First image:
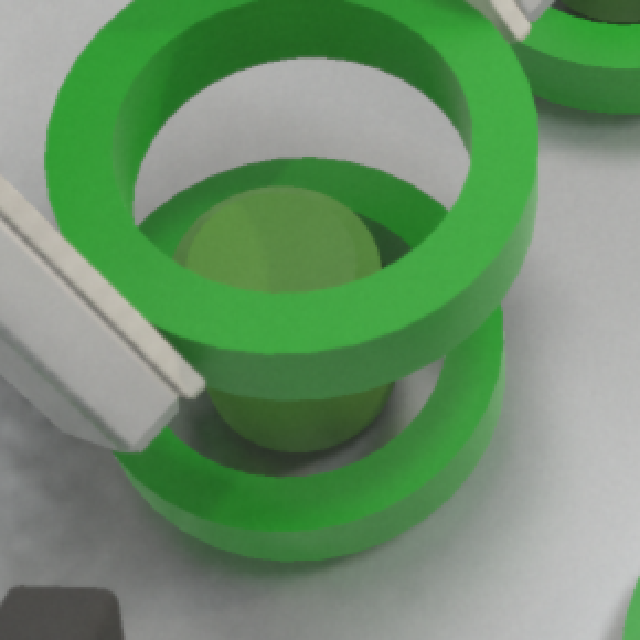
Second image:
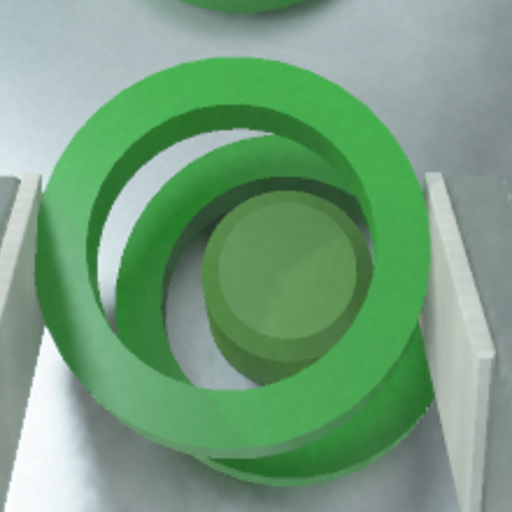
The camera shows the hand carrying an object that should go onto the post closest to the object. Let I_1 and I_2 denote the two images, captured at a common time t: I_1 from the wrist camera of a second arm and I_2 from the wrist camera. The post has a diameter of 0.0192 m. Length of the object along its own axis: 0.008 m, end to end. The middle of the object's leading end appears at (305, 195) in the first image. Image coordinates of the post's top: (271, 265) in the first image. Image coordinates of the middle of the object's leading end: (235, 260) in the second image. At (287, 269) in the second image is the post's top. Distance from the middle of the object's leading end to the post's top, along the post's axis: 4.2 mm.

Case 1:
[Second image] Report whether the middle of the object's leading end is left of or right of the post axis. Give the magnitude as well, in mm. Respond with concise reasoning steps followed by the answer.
Bottom at (235, 260), post at (287, 269)
Gap along the axis ≈ 4.2 mm
Pushed straight on, it lands at (236, 270)
Its miss has a component of 51.5 px left
Scale that way ≈ 9.1 px/mm
Offset = 51.5 / 9.1 = 5.7 mm
Answer: left, 5.7 mm

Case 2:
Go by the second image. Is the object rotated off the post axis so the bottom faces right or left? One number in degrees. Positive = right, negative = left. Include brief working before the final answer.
Bottom at (235, 260)
10 mm back along its center line: (229, 235)
If it were straight, that would be at (232, 235)
The difference has a component of 3.6 px left
At about 9.9 px/mm, that's 3.6 / 9.9 = 0.4 mm
Its top leans asin(0.4 / 10) = 2° that way, so its bottom points right
Answer: 2

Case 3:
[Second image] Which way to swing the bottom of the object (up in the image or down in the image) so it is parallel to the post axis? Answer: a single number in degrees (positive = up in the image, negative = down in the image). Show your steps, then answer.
Bottom at (235, 260)
10 mm back along its center line: (229, 235)
If it were straight, that would be at (232, 235)
The difference has a component of 0.5 px down in the image
At about 9.7 px/mm, that's 0.5 / 9.7 = 0.1 mm
Its top leans asin(0.1 / 10) = 1° that way, so its bottom points up in the image
Answer: -1

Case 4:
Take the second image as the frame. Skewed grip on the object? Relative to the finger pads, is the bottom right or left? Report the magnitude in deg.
right, 4°
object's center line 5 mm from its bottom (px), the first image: (297, 160)
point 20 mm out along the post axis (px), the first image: (229, 131)
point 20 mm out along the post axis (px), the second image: (289, 217)
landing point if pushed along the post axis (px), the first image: (311, 221)
